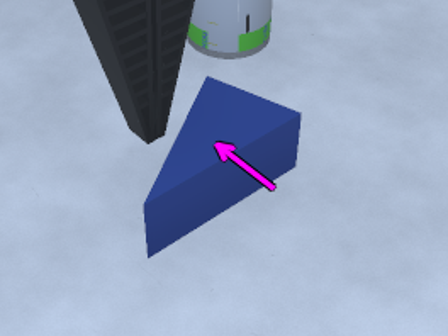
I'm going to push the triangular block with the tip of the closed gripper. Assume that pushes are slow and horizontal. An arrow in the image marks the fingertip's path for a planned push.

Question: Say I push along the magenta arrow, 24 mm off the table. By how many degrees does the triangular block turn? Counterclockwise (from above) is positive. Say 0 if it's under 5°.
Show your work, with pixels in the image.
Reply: The push goes from (272, 187) to (217, 145).
In the image, it goes mostly left.
The center of mass is at (219, 155). Projected to the push's height, it's at (219, 146).
The push's line passes through the center of mass.
Pushing left, through the center of mass, slides it with almost no turn.
Answer: 0
